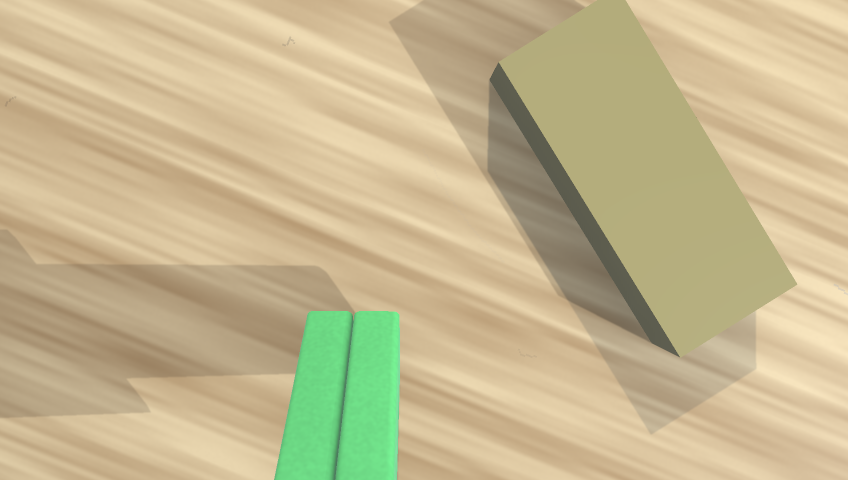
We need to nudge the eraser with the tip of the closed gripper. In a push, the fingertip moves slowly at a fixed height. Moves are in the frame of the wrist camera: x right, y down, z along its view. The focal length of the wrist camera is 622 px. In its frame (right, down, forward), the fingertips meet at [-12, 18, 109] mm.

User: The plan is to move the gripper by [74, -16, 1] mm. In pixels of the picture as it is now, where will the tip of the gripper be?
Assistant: [775, 247]

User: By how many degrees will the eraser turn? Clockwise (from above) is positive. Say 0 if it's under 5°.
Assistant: -47

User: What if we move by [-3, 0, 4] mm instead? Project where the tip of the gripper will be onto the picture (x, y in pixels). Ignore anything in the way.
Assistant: [339, 337]

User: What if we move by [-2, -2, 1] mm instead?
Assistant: [345, 330]
